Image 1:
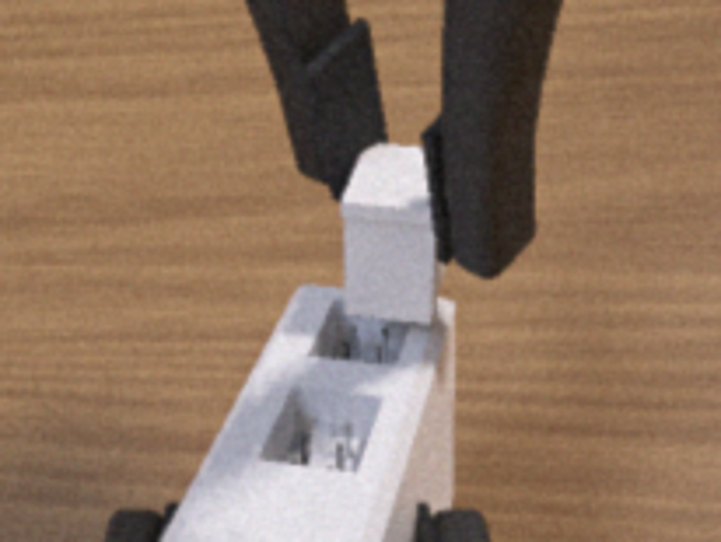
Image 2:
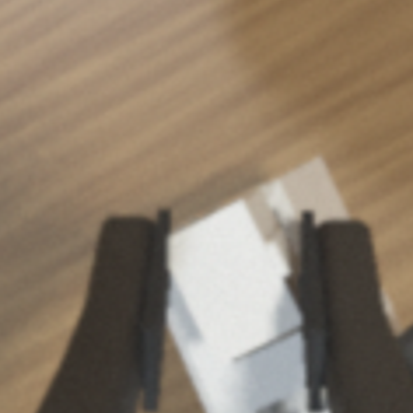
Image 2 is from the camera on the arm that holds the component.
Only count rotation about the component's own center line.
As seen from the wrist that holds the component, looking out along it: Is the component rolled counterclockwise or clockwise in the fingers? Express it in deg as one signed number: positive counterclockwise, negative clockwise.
28.7
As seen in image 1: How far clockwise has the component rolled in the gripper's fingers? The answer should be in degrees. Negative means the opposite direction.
-28.7
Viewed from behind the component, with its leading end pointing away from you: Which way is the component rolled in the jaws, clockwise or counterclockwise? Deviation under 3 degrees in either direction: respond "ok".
Counterclockwise
